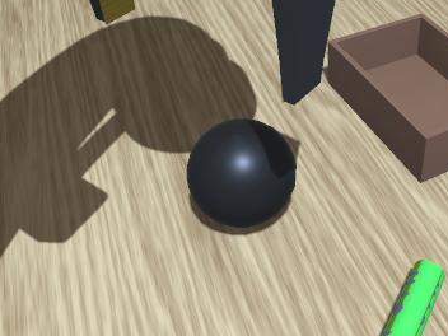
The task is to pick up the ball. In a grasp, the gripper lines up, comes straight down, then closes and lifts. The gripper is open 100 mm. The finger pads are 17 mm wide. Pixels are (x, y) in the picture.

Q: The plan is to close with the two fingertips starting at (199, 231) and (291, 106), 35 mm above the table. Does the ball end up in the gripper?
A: Yes
